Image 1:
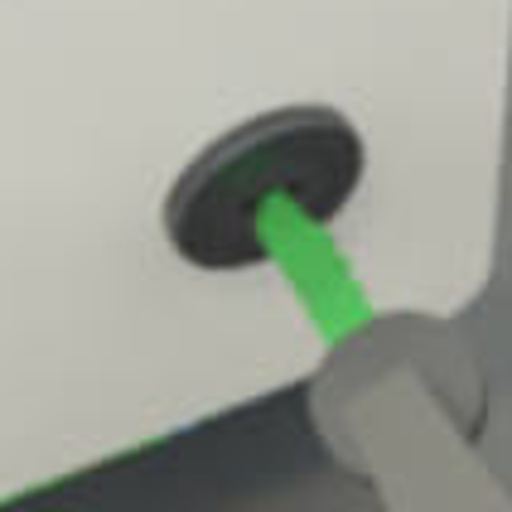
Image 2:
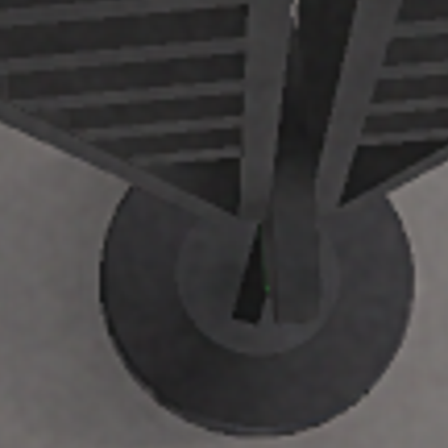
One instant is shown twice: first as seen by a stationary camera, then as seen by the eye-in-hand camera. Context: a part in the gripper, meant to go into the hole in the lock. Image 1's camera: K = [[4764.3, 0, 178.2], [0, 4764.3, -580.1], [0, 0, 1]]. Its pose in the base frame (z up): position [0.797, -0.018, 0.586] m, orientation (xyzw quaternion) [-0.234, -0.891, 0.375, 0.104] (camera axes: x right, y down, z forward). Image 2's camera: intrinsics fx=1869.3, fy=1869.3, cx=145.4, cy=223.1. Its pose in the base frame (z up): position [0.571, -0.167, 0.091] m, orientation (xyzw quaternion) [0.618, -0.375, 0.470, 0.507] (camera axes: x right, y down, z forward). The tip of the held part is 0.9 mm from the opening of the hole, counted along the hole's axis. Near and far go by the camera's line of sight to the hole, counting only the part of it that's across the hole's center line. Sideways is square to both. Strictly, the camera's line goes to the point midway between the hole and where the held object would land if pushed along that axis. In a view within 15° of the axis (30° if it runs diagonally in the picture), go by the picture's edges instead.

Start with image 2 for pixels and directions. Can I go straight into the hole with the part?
Not yet. Swing the part's back end 3.9° to the right and 2.4° away from the viewer, pivoting on its tip. Roll it 20.6° clockwise, as seen from its back end. Shift the part 1.3 mm to the left. Then push it straight in.
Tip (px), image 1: [274, 196]
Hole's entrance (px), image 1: [270, 198]
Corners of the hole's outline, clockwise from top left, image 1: [239, 204], [302, 180], [301, 191], [239, 216]
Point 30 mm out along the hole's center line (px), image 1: [379, 378]
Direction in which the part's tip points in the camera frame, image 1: [-0.46, -0.67, 0.58]
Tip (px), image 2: [273, 276]
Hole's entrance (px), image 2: [258, 274]
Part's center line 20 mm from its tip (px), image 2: [279, 216]
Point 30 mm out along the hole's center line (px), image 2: [295, 172]
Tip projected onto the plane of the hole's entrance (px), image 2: [272, 278]
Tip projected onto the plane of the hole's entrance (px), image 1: [270, 191]
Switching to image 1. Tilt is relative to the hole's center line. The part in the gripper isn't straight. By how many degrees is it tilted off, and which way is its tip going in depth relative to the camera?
4.5°, tip toward the camera
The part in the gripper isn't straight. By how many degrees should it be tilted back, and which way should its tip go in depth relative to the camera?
4.5°, tip away from the camera
